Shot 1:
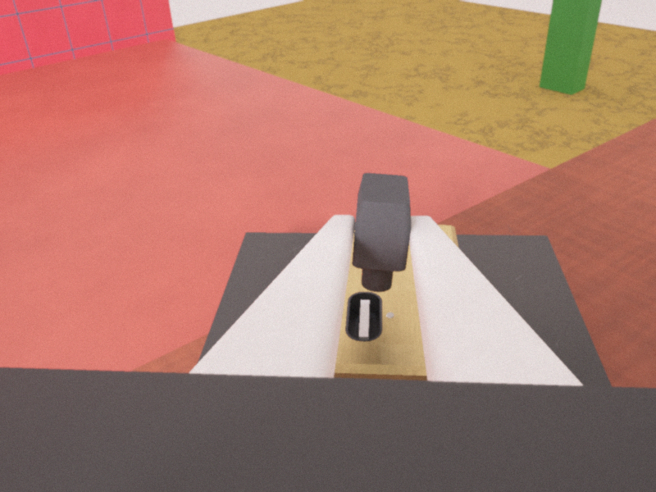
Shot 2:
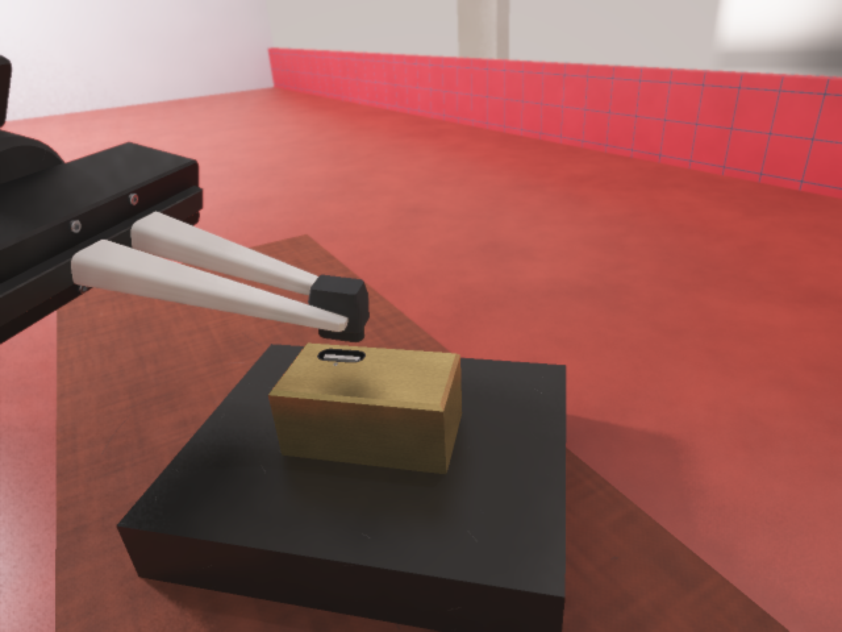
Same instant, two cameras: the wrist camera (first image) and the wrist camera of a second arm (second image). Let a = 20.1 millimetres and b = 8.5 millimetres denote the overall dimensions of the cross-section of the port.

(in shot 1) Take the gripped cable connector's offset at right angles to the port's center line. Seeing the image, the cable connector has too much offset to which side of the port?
The right
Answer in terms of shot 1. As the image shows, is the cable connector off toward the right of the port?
Yes
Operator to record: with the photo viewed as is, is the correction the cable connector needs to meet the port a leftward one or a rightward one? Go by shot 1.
Leftward
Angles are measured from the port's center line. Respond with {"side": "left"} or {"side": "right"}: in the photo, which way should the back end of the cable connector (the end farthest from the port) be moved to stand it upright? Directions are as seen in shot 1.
{"side": "left"}
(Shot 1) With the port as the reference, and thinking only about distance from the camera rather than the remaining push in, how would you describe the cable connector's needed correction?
Closer to the camera
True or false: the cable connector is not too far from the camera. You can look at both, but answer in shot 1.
False
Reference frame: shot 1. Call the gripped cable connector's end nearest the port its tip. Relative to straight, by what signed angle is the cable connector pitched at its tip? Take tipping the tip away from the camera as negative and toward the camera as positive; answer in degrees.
+5°
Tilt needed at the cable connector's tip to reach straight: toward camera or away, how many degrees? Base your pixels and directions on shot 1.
Away, 5°
